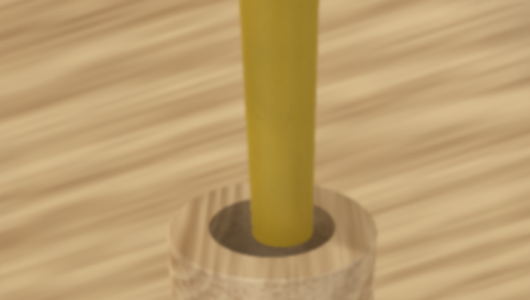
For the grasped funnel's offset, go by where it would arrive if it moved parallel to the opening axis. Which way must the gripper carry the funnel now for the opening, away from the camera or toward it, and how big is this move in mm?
Away from the camera, 2.6 mm.
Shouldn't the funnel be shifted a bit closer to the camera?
No
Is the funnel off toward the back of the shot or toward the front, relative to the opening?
Toward the front
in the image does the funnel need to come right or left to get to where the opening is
left
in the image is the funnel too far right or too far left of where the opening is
too far right
